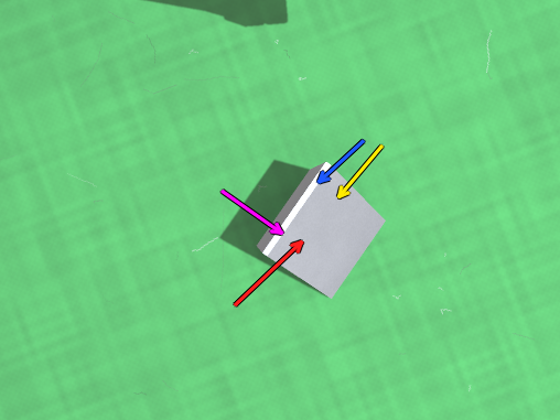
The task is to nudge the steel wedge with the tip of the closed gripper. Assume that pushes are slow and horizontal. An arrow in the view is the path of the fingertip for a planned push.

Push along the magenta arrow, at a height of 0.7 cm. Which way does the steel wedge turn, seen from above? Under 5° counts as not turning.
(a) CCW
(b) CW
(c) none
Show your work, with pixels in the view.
The push goes from (222, 191) to (281, 232).
In the view, it goes mostly right.
The center of mass is at (314, 227).
The push's line passes below the center of mass.
Pushing right, below the center of mass, turns it counterclockwise.
Answer: a
